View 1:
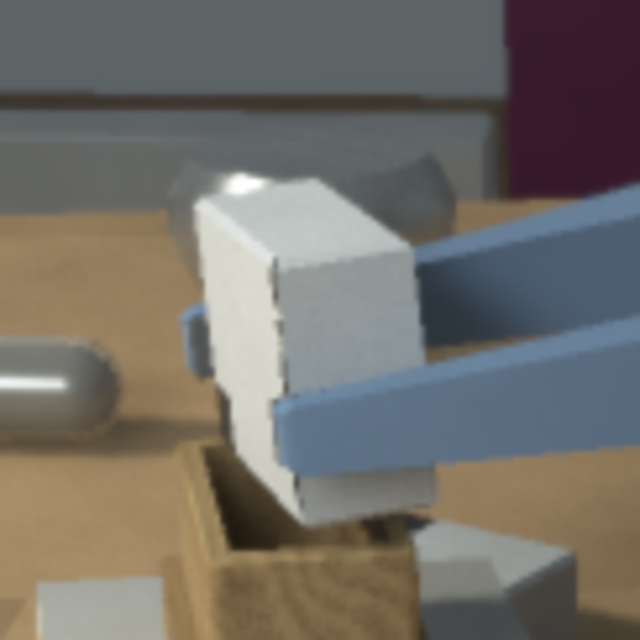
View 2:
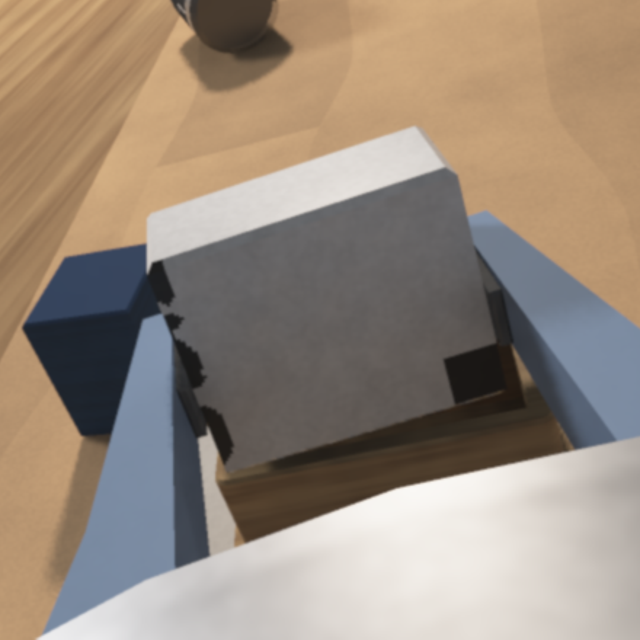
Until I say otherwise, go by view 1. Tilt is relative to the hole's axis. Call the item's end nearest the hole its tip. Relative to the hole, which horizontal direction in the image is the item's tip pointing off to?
Right

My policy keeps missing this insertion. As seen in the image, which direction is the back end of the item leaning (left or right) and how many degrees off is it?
Left, 4 degrees

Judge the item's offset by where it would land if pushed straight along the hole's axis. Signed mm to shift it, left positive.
3.5 mm

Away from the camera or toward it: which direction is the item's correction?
Away from the camera.

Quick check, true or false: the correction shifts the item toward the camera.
False

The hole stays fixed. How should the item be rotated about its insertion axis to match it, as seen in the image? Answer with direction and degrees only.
clockwise 9 degrees
